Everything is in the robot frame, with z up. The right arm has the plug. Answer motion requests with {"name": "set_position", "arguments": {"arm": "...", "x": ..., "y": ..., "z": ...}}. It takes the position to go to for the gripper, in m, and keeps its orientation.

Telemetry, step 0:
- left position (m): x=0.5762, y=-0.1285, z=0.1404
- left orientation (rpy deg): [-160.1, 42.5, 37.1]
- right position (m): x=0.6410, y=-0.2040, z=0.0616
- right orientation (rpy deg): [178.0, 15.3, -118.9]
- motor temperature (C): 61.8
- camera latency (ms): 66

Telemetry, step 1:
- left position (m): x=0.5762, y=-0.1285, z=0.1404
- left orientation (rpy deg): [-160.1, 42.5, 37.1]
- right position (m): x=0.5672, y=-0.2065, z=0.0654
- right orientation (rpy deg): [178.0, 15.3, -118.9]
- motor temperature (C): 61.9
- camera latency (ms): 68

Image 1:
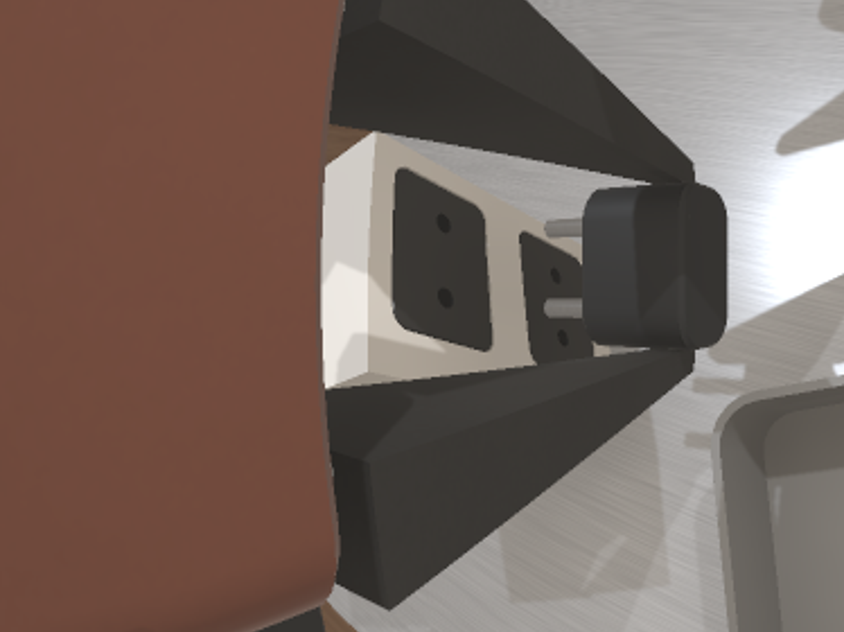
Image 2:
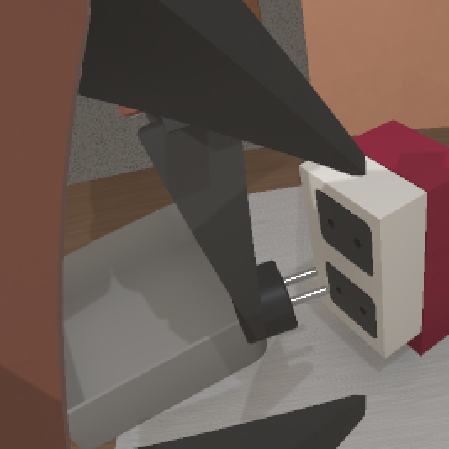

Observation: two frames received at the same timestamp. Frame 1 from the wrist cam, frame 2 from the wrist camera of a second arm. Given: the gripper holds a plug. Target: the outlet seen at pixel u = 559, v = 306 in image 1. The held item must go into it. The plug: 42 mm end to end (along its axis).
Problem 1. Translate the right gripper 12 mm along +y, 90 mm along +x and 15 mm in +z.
{"name": "set_position", "arguments": {"arm": "right", "x": 0.6572, "y": -0.1945, "z": 0.0804}}
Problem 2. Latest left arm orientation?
[-160.1, 42.5, 37.1]
